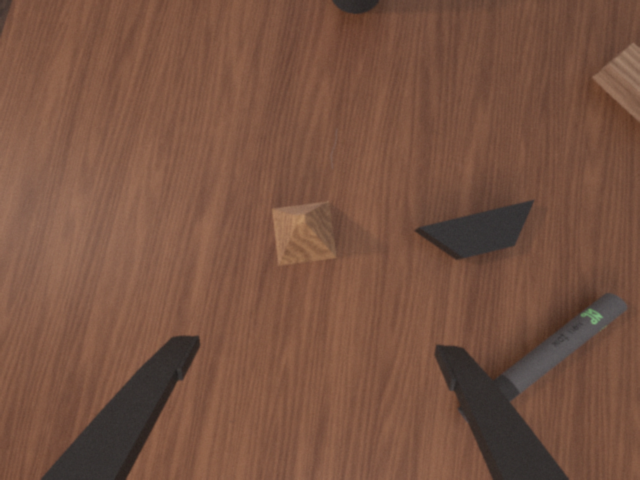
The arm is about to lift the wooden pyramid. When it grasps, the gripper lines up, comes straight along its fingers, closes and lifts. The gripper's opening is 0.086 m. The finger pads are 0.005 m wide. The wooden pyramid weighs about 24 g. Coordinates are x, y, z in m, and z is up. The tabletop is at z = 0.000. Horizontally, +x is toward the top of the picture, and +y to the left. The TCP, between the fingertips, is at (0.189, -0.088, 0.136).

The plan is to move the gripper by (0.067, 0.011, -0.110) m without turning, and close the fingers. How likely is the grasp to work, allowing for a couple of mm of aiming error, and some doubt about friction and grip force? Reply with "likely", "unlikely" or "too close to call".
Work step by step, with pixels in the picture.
Open fingertips: (241, 220) and (363, 225)
Their height above the table: 0.026 m
Way in: clear.
The fingers overlap it by 0.022 m from their tips.
Width at the pads: 0.025 m
Once gripped, the pads press on it about 20° from head-on.
Weight: about 24 g
Center of mass: (303, 229)
The pads can hold that.
Answer: likely

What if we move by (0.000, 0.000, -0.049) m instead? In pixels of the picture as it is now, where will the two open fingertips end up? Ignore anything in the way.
(232, 326) and (403, 333)

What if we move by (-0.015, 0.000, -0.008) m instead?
(205, 378) and (429, 387)

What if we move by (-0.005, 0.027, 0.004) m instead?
(121, 357) and (363, 366)

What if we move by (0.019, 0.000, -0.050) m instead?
(234, 289) and (401, 295)

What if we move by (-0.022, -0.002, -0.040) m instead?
(229, 376) and (412, 383)

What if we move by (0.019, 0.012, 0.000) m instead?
(172, 287) and (401, 296)

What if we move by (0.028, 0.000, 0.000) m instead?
(203, 264) and (431, 272)

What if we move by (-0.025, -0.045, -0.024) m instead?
(321, 393) and (524, 401)
